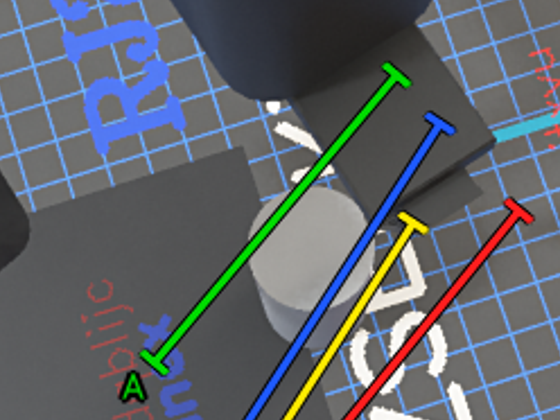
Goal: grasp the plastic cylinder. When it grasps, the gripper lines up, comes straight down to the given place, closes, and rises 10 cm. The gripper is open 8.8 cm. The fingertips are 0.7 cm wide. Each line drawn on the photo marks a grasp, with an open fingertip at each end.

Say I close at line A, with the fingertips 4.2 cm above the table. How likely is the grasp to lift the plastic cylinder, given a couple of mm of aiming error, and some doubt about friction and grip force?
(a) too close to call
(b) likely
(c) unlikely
c
